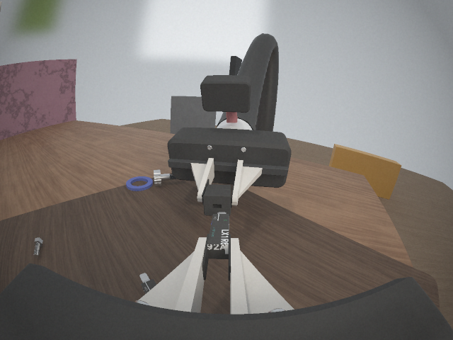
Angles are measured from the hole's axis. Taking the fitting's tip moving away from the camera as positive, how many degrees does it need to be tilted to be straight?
-4°
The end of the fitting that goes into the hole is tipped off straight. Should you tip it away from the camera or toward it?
toward
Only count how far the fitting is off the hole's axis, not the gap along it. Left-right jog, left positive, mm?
4.2 mm
